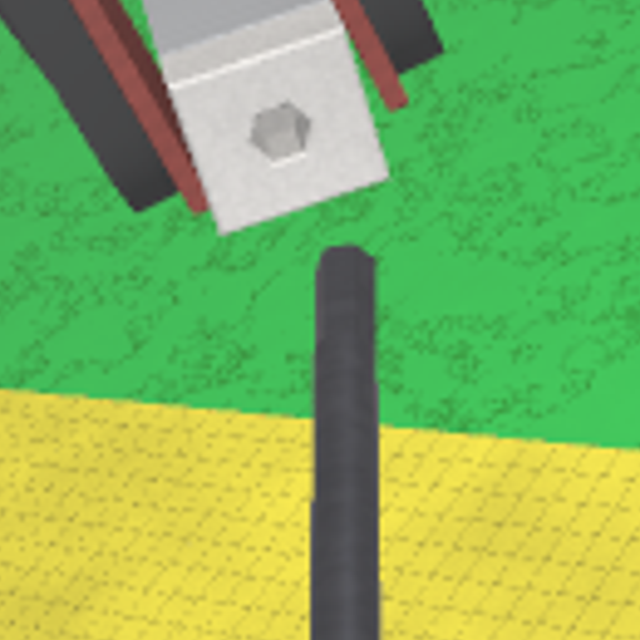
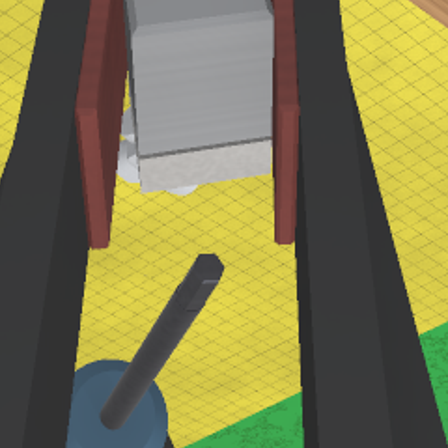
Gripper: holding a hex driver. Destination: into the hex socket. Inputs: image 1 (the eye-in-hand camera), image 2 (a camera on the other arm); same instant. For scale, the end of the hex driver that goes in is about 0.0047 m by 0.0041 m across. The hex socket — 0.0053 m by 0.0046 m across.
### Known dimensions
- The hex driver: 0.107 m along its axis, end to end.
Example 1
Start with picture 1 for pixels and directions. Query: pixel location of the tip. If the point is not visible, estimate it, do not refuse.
(345, 262)
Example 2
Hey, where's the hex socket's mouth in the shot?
(281, 134)
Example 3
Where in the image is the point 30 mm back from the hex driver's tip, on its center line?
(345, 565)
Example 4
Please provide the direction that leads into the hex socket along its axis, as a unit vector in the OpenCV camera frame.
[-0.17, -0.50, 0.85]
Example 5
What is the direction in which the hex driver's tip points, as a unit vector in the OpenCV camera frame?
[0.00, -0.73, 0.68]
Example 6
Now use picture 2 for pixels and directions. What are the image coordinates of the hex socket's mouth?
(198, 136)
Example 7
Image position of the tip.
(209, 267)
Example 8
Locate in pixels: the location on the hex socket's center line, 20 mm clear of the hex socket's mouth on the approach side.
(200, 234)
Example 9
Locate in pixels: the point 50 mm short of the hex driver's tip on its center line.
(130, 389)
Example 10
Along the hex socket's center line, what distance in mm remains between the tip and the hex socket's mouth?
26.9 mm
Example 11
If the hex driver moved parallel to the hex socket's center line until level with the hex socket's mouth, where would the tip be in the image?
(207, 139)
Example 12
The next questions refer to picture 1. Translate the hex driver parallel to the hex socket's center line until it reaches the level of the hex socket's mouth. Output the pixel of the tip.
(291, 124)
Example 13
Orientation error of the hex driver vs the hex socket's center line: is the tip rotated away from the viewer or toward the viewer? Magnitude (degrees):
Toward, 13°
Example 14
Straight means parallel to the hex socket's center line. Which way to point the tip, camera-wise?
Away from the camera.
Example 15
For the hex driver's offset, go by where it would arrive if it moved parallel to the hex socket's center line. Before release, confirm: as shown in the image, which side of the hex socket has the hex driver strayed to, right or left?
Right
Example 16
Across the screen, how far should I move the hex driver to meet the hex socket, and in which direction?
1.1 mm to the left
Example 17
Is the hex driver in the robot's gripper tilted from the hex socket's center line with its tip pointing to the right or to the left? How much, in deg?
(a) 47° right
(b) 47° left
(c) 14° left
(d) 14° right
d
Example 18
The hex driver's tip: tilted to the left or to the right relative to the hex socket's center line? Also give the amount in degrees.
Right, 14°
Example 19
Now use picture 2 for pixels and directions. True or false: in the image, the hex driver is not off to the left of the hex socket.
True
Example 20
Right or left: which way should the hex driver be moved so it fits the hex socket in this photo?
left
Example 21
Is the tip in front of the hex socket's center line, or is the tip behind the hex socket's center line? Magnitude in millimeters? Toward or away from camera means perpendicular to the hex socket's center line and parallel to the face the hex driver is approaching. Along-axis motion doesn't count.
In front, 0.4 mm
